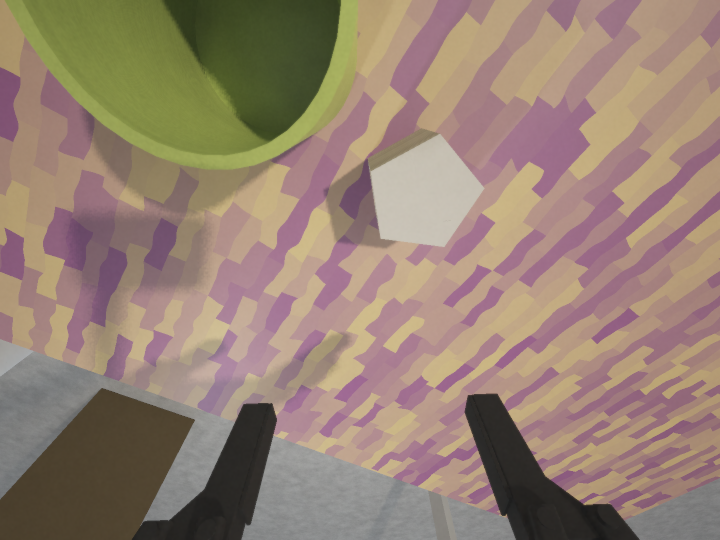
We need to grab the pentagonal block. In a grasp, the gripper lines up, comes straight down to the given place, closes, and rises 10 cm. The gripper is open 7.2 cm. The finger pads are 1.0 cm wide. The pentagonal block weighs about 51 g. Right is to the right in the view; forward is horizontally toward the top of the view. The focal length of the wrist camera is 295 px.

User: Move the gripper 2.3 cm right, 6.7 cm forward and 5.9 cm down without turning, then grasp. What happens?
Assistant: It's held firmly, and lifts cleanly.
